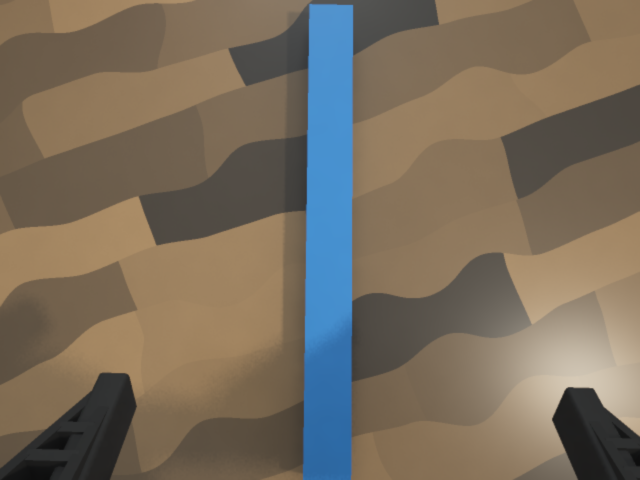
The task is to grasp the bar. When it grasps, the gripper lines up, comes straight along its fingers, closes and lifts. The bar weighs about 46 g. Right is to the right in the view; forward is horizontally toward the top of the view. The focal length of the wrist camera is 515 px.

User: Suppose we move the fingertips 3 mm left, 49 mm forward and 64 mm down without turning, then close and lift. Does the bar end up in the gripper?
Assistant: No.
